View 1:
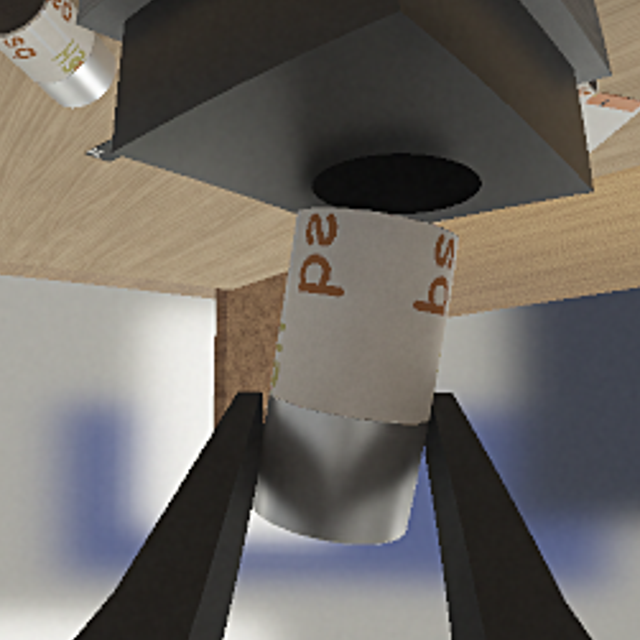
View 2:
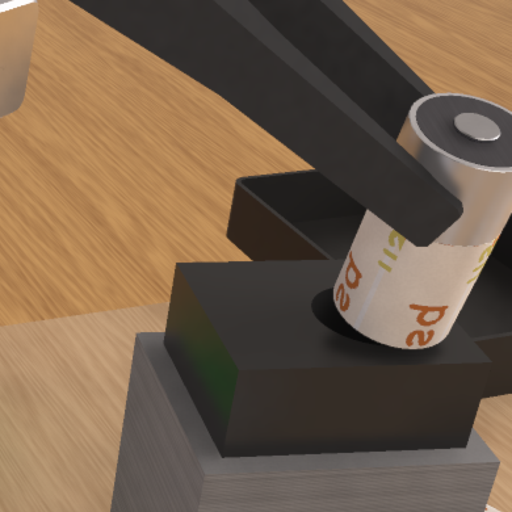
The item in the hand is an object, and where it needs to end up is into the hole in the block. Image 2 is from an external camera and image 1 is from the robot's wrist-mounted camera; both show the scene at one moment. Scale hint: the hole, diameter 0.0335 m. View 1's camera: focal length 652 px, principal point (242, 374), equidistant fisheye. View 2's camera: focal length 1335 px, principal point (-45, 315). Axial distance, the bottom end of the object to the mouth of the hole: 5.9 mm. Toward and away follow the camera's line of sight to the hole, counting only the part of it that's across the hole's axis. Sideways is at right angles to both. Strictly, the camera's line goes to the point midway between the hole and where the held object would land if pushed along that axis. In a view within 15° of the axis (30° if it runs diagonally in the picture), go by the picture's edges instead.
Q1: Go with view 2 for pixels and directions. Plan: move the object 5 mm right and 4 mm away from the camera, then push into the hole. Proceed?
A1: Not yet. That move goes the wrong way. Swing the object's rear end 8° left and 11° away from the camera, pivoting on its tip. Move the object 5 mm left and 4 mm away from the camera. Then slide it straight in.
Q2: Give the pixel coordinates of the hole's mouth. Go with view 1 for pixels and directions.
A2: (396, 187)
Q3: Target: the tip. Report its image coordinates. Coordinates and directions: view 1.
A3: (377, 224)
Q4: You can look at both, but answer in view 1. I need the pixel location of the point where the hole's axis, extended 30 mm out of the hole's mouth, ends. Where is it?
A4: (401, 339)
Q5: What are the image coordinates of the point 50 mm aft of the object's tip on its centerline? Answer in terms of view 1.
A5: (338, 466)
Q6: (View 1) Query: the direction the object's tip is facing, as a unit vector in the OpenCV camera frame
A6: [0.15, -0.98, -0.11]
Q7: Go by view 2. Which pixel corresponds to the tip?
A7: (391, 308)
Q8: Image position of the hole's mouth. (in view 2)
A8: (370, 314)
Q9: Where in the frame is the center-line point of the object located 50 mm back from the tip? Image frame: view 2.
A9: (458, 165)
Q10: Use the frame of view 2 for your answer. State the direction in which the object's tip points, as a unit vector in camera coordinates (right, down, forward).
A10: [-0.12, 0.72, 0.68]
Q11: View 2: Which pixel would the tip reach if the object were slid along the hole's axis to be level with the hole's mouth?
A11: (386, 325)
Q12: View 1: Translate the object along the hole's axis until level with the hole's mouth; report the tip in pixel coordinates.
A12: (377, 197)
